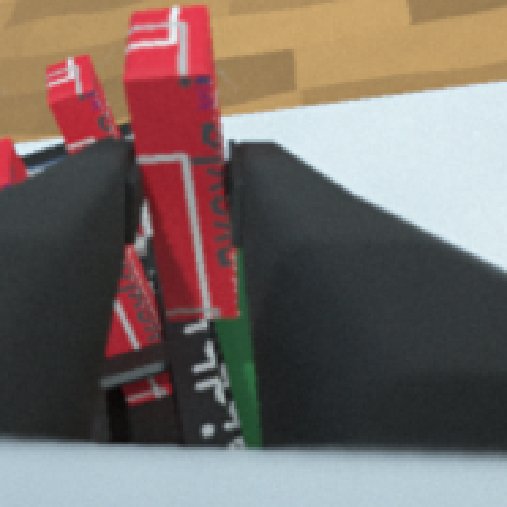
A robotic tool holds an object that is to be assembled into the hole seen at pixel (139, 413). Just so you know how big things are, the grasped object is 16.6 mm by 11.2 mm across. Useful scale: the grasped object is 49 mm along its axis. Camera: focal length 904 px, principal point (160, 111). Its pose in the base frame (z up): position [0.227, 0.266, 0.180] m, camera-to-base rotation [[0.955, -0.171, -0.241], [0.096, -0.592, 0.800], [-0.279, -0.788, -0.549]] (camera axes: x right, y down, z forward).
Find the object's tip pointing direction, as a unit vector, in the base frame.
[-0.16, 0.02, -0.99]

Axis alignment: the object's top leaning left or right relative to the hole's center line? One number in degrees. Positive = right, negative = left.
+8

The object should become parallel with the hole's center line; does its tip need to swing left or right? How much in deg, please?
Right, 8°

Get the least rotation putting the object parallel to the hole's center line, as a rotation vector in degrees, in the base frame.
[-1, -9, 0]

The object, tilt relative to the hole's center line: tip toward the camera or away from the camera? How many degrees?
Away, 4°

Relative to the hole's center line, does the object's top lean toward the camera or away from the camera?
Toward

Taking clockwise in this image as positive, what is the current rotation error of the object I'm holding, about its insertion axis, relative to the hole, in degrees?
+10°

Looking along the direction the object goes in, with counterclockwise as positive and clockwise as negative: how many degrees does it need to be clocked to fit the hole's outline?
10°

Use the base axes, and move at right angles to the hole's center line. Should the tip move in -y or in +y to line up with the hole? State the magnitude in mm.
-y, 3.3 mm

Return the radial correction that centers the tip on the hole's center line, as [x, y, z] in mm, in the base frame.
[-19.6, -3.3, 0.0]
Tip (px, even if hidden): (203, 283)
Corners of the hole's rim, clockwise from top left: (102, 384), (165, 364), (179, 444), (110, 465)
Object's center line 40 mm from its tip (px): (174, 88)
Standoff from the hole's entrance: 28.2 mm
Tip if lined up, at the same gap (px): (90, 312)
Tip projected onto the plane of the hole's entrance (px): (242, 388)
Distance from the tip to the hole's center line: 19.8 mm
